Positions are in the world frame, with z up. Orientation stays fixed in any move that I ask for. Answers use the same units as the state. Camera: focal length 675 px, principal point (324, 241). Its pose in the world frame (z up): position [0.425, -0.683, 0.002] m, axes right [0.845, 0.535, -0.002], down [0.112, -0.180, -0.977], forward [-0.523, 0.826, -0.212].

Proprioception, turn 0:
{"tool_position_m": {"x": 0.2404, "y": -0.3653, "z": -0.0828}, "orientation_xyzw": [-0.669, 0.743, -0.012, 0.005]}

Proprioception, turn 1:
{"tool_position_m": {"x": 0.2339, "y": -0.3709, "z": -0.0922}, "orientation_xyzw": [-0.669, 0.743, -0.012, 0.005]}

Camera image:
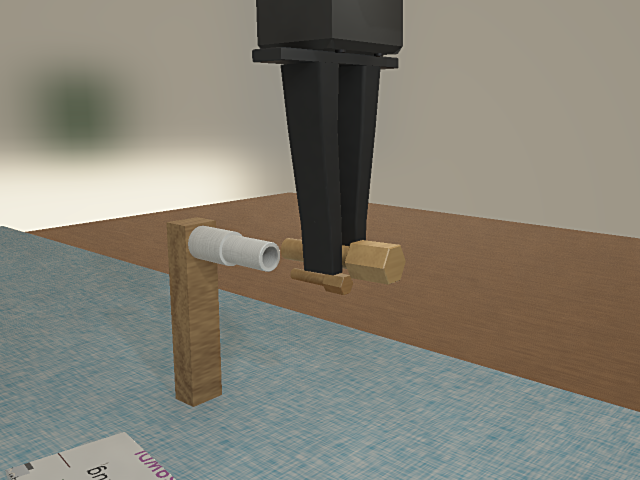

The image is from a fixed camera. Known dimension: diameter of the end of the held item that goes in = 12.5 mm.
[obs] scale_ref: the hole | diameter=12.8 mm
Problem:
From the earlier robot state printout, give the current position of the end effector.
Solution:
{"x": 0.2339, "y": -0.3709, "z": -0.0922}
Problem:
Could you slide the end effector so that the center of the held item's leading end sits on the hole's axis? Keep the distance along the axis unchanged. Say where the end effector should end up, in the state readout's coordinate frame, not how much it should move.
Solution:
{"x": 0.2326, "y": -0.3798, "z": -0.0965}
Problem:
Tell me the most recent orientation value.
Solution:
[-0.669, 0.743, -0.012, 0.005]
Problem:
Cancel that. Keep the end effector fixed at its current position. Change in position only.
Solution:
{"x": 0.0000, "y": 0.0000, "z": 0.0000}
